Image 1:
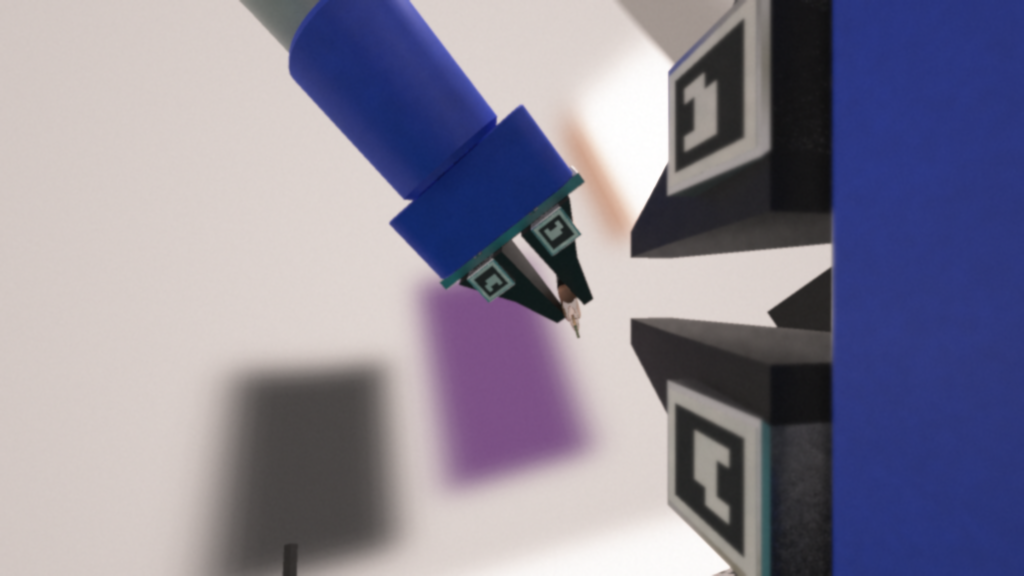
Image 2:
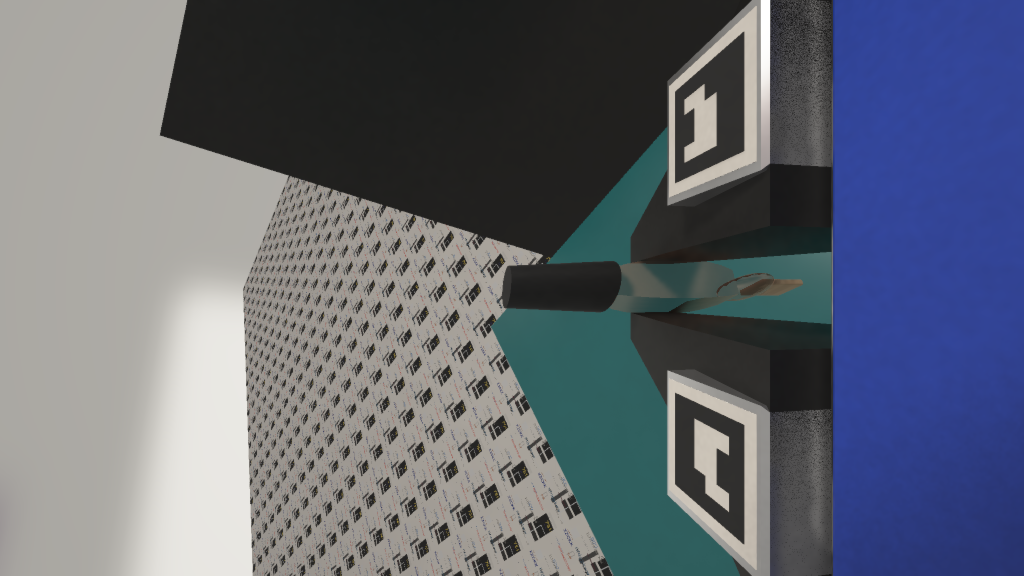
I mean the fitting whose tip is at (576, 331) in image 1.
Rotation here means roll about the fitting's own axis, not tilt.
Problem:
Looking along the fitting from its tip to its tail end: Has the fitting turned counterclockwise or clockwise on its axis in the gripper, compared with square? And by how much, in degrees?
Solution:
21° clockwise
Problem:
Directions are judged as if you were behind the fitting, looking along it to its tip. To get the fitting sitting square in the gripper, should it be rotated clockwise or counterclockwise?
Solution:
Clockwise
